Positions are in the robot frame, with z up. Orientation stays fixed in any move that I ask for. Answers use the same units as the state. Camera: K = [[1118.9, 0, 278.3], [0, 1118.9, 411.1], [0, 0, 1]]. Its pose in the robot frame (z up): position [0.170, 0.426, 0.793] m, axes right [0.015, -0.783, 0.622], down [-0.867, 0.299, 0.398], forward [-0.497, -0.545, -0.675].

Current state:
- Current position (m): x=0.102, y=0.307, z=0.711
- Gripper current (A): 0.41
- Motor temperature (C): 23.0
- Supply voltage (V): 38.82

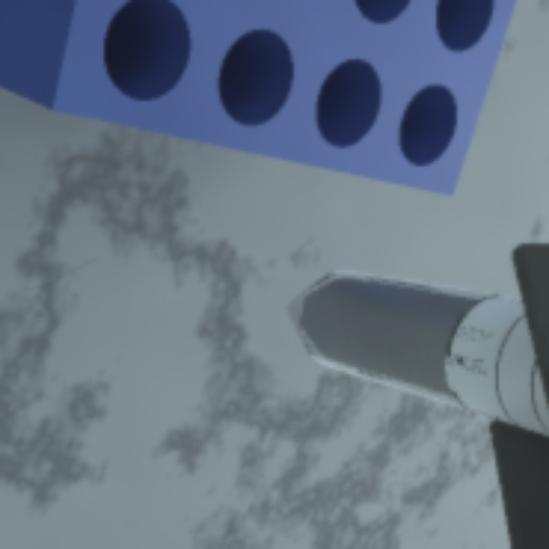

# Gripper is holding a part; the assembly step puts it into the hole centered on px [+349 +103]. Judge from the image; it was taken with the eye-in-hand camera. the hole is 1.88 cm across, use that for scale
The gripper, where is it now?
x=0.102, y=0.307, z=0.711

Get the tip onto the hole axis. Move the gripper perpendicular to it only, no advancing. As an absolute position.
x=0.131, y=0.273, z=0.711

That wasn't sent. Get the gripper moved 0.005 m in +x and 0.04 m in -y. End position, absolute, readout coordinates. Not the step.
x=0.107, y=0.267, z=0.711
